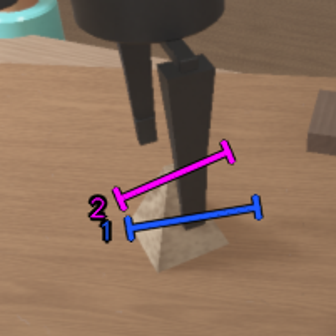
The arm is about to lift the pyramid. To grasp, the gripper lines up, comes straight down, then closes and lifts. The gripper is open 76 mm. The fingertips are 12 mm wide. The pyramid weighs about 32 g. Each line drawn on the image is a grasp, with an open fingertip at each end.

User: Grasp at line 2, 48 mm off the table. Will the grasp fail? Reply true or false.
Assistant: false
